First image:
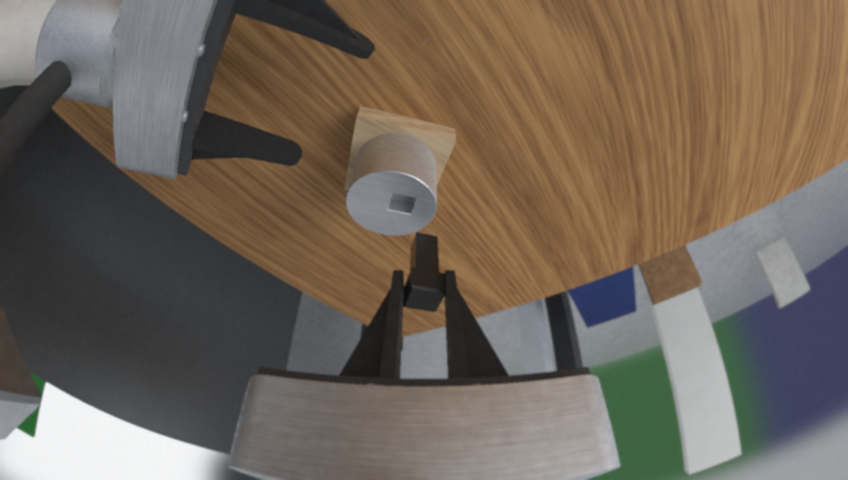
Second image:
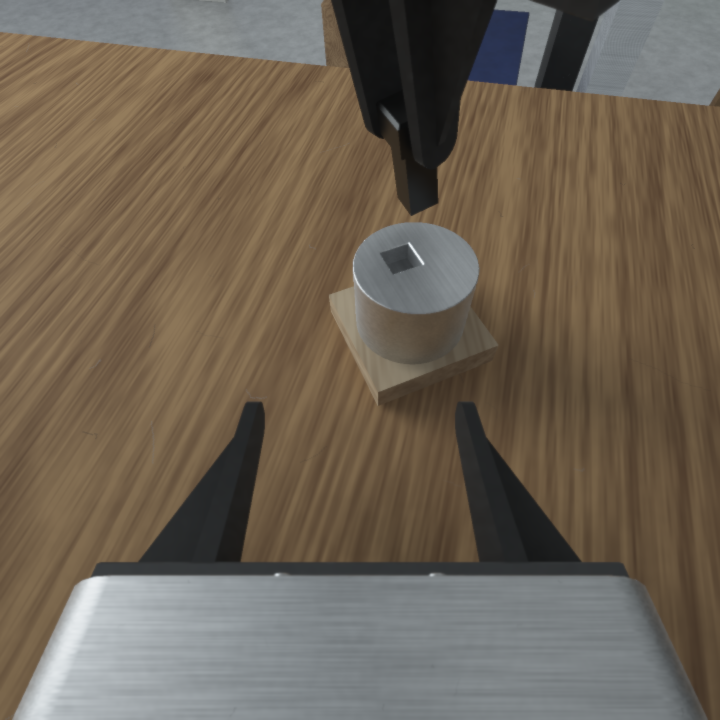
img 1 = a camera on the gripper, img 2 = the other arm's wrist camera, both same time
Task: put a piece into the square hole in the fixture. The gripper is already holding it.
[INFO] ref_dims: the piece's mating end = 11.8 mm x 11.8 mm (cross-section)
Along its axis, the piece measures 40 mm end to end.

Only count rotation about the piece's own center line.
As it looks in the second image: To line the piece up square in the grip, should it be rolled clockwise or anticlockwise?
anticlockwise

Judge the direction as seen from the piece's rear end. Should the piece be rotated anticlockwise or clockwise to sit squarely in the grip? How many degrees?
anticlockwise, 15.9 degrees

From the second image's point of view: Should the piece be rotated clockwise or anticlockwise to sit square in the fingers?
anticlockwise
